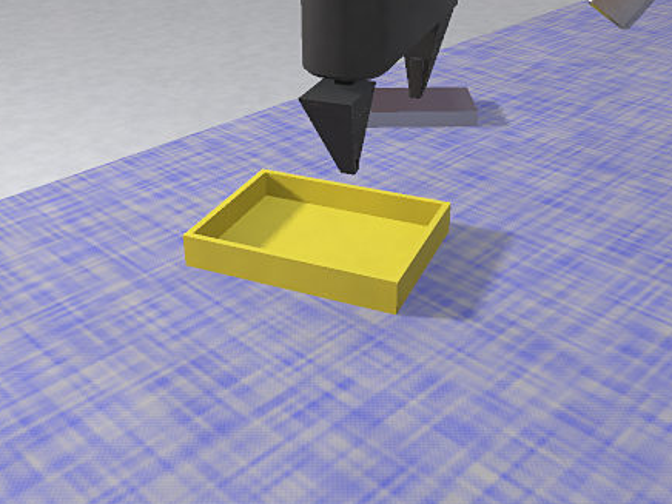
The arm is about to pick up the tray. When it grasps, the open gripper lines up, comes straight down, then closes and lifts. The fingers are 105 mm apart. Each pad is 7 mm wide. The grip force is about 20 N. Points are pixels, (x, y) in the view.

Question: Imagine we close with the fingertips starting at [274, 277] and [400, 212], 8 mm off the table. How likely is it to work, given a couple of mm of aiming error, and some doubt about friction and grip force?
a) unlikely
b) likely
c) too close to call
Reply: a
